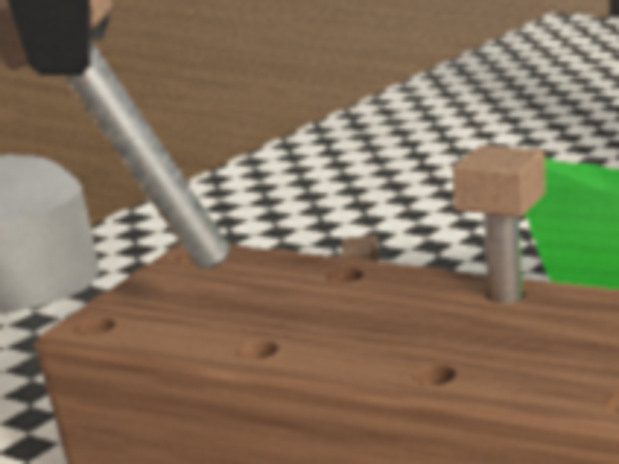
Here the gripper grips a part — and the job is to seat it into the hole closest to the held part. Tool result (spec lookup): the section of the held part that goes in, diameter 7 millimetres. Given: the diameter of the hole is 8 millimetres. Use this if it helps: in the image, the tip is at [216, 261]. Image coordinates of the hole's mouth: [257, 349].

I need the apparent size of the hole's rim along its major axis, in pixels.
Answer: 44 px
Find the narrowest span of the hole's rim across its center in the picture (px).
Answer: 19 px
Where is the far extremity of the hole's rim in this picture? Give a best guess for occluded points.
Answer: [255, 340]
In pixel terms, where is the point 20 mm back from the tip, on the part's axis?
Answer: [150, 165]
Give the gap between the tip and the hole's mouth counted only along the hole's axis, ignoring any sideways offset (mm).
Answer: 17.9 mm
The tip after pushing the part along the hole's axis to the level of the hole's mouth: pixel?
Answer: [233, 352]
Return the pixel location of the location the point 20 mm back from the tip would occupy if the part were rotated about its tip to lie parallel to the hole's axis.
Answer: [196, 149]
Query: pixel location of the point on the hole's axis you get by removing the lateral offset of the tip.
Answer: [241, 258]
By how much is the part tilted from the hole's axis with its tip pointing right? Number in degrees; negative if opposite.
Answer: +23
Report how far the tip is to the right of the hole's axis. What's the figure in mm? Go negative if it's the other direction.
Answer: -4.3
